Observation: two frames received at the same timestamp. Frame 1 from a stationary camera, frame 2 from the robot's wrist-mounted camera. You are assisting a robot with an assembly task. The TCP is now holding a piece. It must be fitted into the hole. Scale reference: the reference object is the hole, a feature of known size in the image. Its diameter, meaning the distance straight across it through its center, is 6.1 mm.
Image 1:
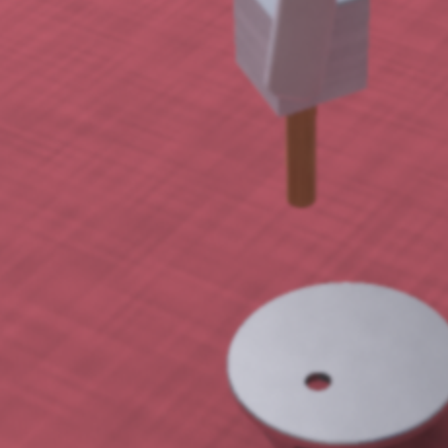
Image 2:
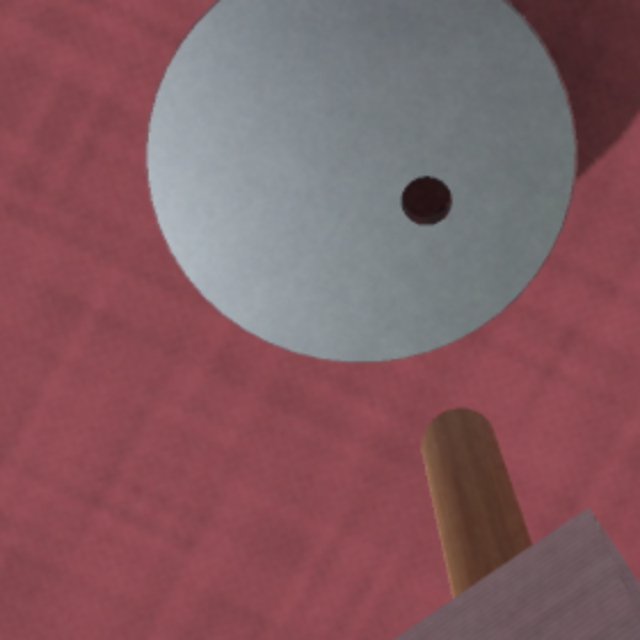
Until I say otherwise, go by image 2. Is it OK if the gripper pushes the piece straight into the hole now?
Not yet. Swing the piece's rear end 5 degrees to the left, pivoting on its tip. Shift the piece 0.10 cm to the left and 0.19 cm toward the viewer. Then slide it straight in.
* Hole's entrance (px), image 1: (318, 381)
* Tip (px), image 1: (301, 198)
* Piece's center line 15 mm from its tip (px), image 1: (301, 139)
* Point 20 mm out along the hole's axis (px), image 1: (315, 311)
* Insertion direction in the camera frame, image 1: [0.04, 0.74, 0.67]
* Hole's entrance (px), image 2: (426, 201)
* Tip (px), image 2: (458, 443)
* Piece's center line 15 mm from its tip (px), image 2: (490, 557)
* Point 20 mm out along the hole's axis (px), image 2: (431, 267)
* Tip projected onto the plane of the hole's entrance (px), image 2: (436, 215)
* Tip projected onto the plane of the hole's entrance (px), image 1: (309, 384)
